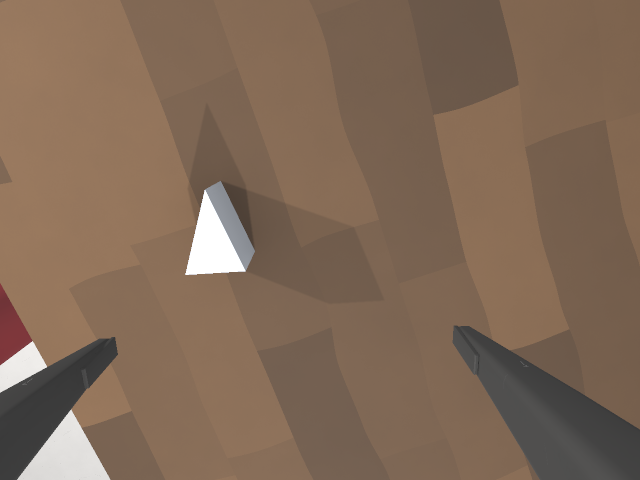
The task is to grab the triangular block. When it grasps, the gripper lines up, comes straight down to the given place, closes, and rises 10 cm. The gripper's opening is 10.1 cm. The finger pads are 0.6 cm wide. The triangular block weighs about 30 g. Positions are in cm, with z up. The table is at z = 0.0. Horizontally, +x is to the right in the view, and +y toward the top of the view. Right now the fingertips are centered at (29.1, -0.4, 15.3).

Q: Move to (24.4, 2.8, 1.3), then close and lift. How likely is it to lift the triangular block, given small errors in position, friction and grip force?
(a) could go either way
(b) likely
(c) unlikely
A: a

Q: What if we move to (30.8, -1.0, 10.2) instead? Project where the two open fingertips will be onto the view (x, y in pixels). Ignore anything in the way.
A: (214, 298) and (453, 290)

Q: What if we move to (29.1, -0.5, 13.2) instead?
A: (144, 319) and (432, 309)

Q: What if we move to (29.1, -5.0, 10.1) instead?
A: (181, 383) and (407, 375)

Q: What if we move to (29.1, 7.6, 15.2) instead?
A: (82, 62) and (474, 51)
